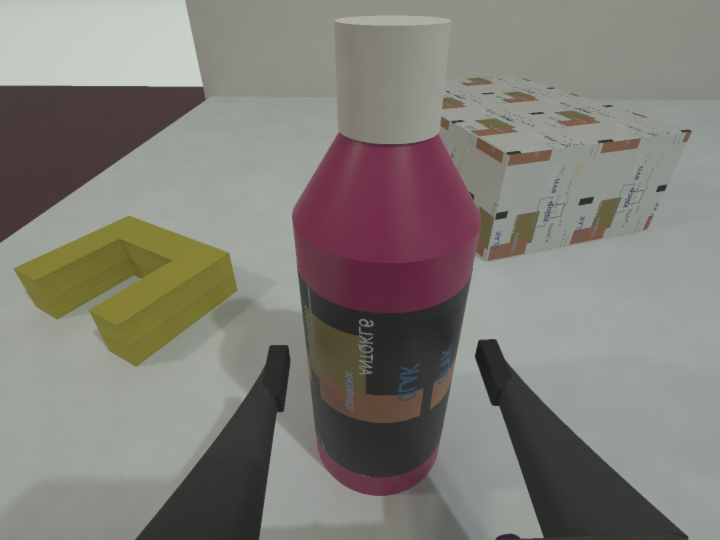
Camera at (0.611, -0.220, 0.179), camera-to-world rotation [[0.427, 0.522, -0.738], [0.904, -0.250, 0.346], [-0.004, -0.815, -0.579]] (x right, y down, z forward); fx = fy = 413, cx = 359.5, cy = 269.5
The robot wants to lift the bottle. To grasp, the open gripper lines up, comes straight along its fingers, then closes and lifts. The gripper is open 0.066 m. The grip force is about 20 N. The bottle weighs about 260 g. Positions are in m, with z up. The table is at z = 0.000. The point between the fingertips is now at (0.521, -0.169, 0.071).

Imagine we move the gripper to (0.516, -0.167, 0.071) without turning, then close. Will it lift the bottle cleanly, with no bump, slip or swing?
Yes.
